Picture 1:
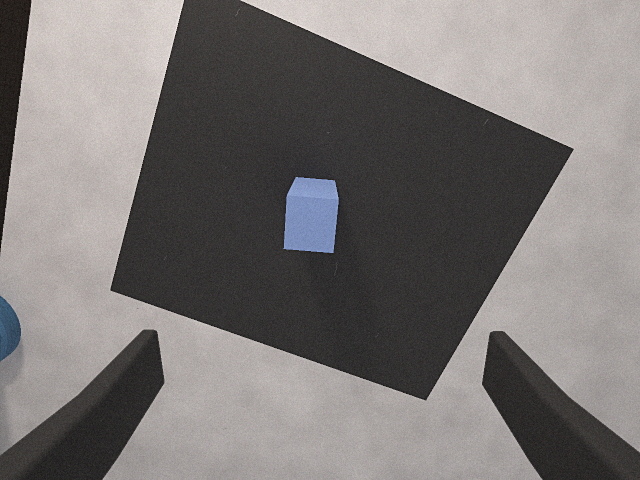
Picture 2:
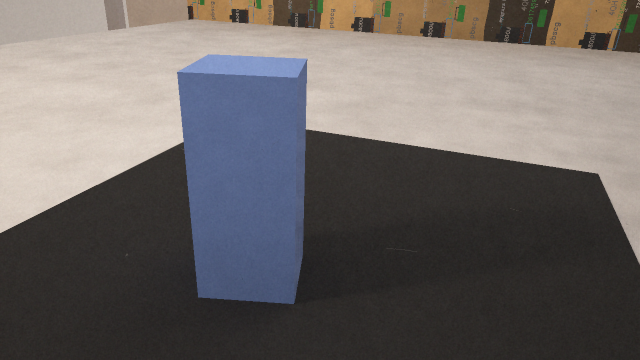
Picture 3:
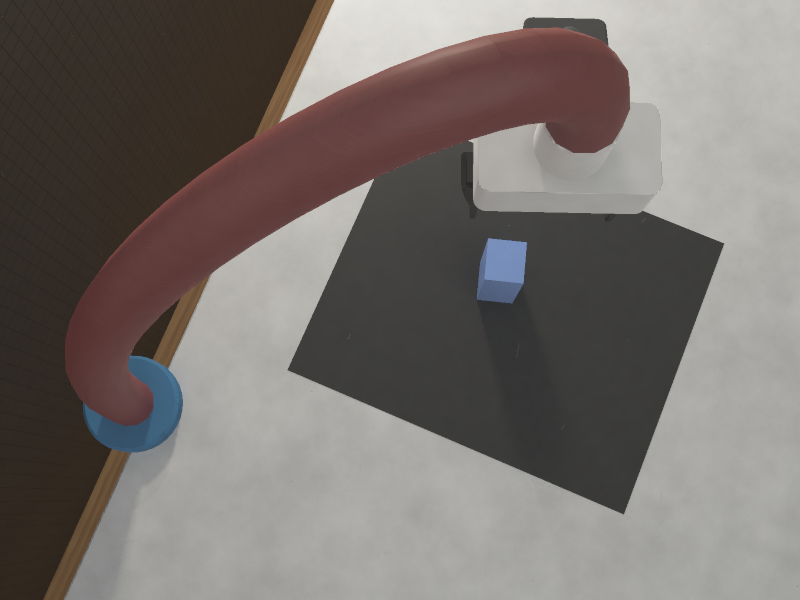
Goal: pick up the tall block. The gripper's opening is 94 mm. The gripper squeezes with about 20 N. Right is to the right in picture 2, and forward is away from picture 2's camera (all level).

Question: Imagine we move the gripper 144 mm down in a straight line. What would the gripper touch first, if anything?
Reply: Nothing
